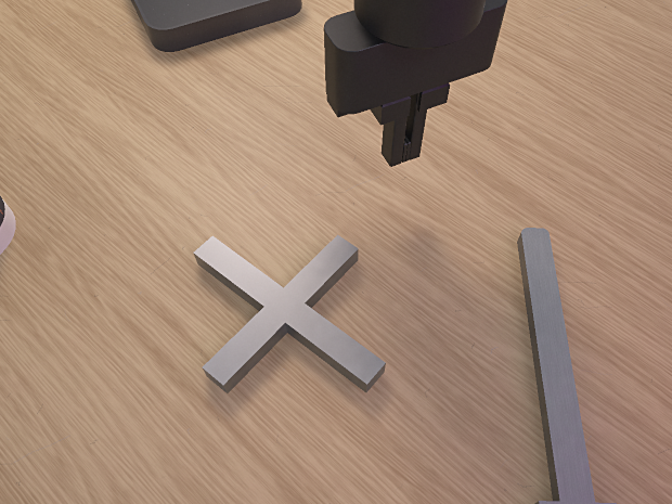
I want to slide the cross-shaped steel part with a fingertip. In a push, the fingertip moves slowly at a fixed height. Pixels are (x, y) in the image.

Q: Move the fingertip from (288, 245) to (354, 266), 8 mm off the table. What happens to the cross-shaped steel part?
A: It slides, and turns clockwise by about 20° (seen from above).
